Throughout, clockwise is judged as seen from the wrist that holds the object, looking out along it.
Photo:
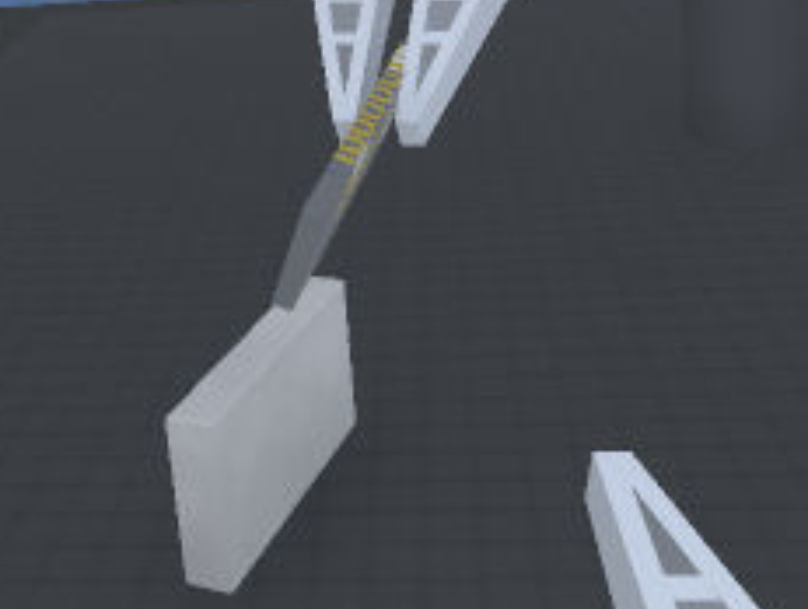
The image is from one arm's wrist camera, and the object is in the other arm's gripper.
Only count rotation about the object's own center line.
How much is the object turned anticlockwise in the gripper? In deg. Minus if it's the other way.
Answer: 23
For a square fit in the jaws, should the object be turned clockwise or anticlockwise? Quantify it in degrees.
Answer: 23° clockwise
